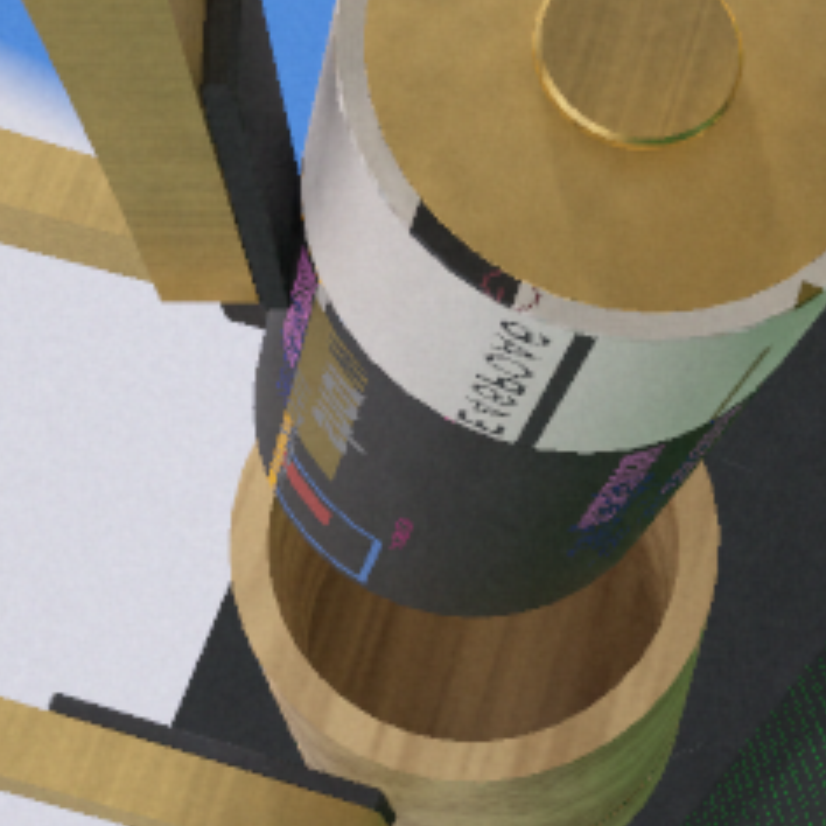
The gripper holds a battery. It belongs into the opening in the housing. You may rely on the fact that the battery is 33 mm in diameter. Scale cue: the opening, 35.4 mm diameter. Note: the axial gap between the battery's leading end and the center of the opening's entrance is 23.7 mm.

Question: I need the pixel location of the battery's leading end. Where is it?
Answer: (466, 410)
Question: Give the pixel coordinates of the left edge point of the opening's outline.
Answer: (267, 555)
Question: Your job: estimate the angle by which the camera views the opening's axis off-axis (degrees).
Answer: 16
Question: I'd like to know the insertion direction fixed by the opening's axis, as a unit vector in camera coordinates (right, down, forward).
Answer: [0.03, 0.32, 0.95]
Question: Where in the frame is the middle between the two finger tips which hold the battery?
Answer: (578, 239)
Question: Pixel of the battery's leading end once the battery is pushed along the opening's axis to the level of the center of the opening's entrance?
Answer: (473, 499)
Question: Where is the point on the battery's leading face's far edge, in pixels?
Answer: (450, 213)
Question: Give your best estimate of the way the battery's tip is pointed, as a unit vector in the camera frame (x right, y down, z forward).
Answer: [-0.15, 0.31, 0.94]
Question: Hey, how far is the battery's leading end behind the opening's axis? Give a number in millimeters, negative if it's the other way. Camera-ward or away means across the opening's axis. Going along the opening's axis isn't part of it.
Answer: +3.5
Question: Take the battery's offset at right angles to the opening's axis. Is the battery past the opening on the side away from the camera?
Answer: Yes
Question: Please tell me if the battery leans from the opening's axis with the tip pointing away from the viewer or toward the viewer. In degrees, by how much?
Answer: 1 deg away
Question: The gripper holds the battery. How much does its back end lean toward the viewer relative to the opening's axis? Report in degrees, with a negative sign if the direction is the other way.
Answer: +1
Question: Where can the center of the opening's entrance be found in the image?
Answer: (473, 538)
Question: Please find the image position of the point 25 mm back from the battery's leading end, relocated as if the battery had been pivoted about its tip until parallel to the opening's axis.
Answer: (457, 292)
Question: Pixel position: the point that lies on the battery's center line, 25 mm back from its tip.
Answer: (522, 294)
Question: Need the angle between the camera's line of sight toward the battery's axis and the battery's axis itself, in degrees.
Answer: 20
